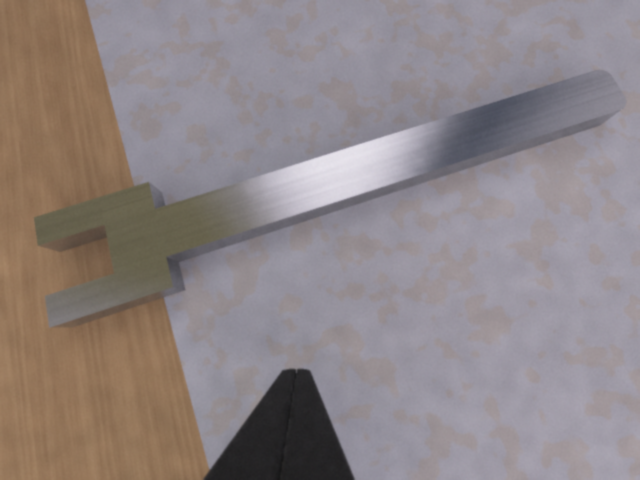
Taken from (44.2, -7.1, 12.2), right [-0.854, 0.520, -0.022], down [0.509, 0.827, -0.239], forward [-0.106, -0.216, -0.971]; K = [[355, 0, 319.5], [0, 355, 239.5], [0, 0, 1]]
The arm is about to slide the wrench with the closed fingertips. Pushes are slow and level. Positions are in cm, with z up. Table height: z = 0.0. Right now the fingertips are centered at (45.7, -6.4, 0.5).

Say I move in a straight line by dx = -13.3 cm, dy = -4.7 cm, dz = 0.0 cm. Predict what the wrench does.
It slides, and turns counterclockwise by about 10° (seen from above).
